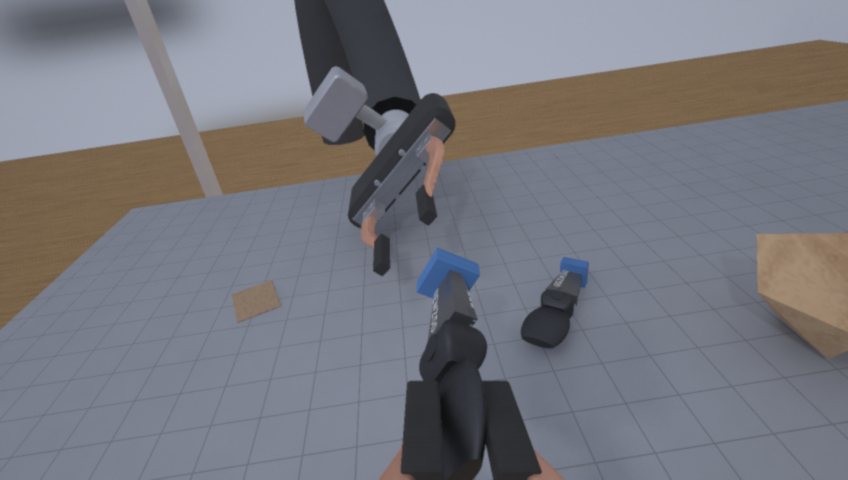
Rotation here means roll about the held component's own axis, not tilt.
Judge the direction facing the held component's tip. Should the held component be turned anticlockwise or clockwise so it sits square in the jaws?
Clockwise
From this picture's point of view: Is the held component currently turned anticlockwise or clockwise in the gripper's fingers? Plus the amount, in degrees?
25° clockwise
